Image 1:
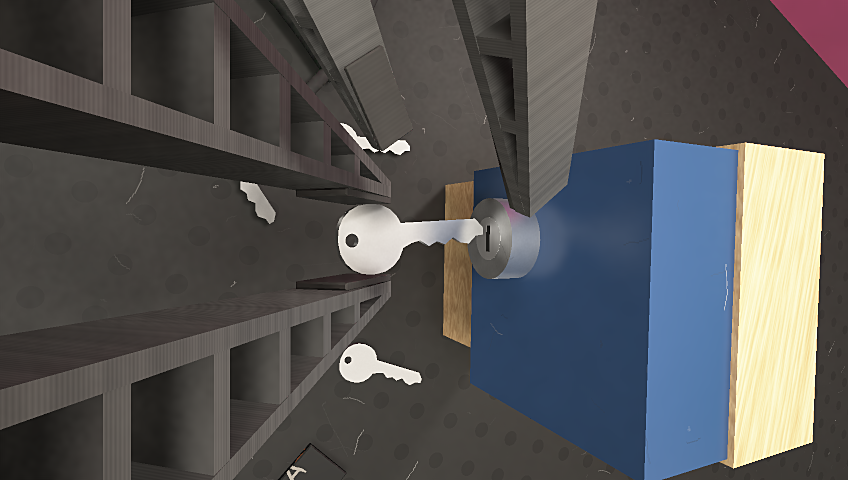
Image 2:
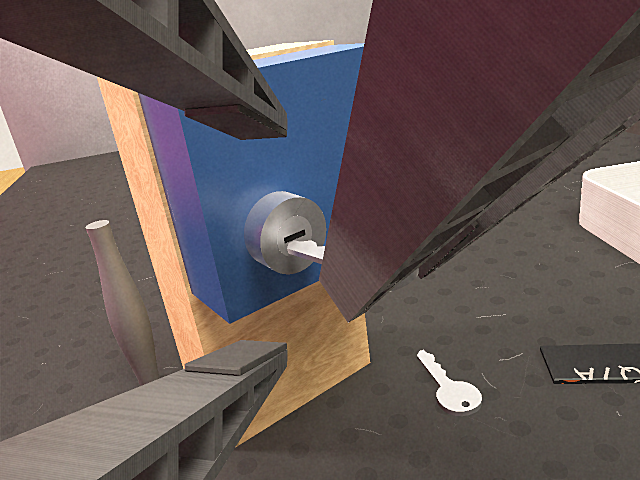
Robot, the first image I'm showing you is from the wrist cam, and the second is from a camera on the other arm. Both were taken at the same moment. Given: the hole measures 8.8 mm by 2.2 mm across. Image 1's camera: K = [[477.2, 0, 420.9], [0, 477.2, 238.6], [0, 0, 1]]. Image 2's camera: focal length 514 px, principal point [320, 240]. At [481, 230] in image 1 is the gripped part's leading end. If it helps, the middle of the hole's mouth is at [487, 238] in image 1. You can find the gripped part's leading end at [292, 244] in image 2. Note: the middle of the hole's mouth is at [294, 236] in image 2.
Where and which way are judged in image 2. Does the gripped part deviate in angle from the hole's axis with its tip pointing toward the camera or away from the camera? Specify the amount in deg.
Toward, 1°

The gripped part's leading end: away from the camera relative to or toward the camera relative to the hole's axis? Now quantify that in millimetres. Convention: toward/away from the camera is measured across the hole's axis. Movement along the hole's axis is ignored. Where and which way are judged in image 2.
Toward, 1.0 mm

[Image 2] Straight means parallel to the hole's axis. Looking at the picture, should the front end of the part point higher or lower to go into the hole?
higher

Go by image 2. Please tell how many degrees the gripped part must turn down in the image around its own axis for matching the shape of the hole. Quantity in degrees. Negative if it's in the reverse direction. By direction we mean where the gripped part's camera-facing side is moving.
-2

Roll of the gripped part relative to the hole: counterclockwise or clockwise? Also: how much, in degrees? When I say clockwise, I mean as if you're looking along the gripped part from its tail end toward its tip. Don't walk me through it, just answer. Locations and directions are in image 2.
Counterclockwise, 2°
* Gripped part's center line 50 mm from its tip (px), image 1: [339, 241]
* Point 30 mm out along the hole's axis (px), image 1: [406, 238]
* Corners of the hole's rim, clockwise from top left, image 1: [486, 225], [490, 225], [489, 251], [485, 251]
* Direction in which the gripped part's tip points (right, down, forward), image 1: [0.87, -0.07, 0.48]
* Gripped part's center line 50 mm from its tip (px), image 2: [405, 277]
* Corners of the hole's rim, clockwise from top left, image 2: [283, 237], [304, 229], [305, 235], [284, 243]
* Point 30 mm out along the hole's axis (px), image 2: [351, 261]
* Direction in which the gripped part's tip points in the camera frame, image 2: [-0.64, -0.17, 0.75]
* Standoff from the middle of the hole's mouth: 1.8 mm
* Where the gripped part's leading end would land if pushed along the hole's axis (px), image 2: [289, 242]
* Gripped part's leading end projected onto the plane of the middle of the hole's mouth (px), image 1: [485, 230]
